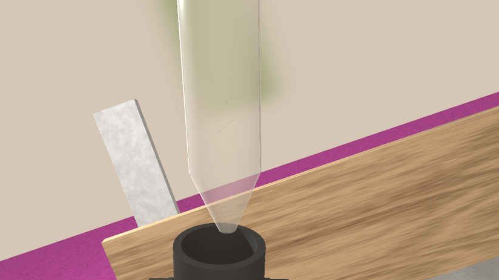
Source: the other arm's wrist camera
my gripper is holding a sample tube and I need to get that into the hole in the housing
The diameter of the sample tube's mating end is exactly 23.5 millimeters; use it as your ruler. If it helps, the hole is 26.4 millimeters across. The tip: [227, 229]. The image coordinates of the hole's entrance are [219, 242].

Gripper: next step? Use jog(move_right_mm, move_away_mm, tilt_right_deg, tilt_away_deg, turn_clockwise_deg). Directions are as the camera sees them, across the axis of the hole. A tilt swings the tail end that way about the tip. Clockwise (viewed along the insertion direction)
jog(-2.7, 0.7, 3, 1, 0)
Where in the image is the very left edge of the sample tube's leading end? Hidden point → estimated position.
[218, 229]
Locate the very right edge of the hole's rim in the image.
[257, 243]
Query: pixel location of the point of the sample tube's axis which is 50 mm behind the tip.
[221, 78]
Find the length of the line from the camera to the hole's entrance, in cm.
11.1 cm
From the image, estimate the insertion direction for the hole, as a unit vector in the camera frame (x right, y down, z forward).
[-0.01, 0.97, 0.22]
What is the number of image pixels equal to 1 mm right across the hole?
2.9
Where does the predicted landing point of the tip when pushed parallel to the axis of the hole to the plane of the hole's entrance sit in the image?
[227, 244]
